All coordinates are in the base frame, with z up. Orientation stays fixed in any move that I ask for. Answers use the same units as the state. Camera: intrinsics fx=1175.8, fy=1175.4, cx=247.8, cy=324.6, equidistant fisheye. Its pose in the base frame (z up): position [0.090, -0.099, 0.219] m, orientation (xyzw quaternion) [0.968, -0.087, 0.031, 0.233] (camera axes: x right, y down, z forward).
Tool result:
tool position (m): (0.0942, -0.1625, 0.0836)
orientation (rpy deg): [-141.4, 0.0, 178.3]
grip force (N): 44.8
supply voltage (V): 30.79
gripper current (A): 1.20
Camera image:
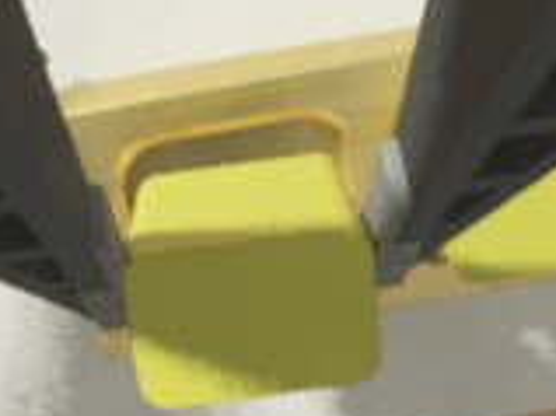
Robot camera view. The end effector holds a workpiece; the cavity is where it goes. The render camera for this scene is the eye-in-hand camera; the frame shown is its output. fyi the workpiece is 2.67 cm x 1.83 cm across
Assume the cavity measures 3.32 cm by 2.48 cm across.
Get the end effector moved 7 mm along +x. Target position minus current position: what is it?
(0.0070, 0.0000, 0.0000)
